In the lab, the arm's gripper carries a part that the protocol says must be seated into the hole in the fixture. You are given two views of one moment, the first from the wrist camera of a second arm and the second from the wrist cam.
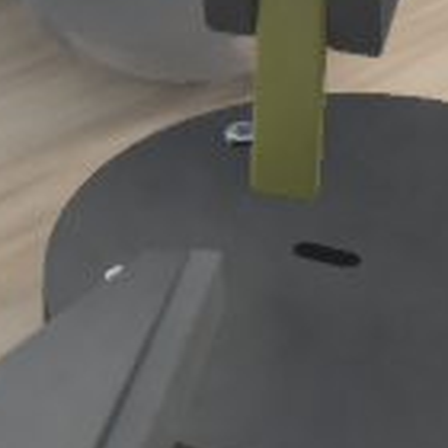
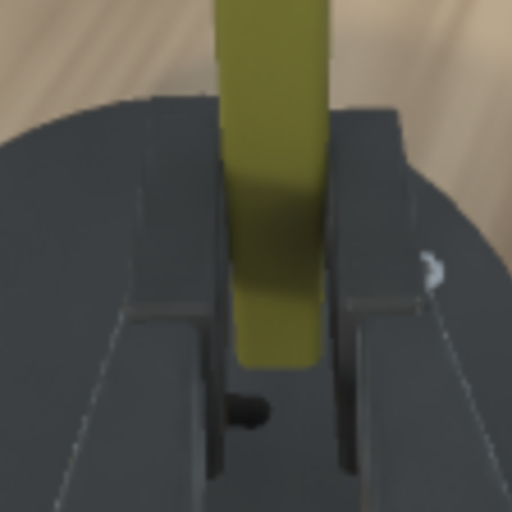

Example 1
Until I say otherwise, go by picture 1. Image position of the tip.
(284, 190)
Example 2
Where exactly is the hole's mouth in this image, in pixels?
(326, 254)
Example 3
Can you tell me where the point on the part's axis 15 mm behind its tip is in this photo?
(290, 61)
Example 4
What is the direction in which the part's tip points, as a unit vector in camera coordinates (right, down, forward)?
[-0.07, 0.93, 0.37]
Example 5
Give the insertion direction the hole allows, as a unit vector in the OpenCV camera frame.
[-0.07, 0.93, 0.37]
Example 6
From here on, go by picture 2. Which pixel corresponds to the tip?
(279, 353)
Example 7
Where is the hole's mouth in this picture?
(228, 410)
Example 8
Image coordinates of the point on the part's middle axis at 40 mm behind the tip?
(273, 83)
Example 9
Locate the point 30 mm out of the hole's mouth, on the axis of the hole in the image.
(214, 242)
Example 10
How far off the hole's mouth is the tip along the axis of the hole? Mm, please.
7.8 mm
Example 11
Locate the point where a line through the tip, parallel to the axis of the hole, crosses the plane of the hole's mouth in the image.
(280, 392)
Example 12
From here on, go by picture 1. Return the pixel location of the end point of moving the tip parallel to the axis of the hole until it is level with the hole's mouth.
(281, 254)
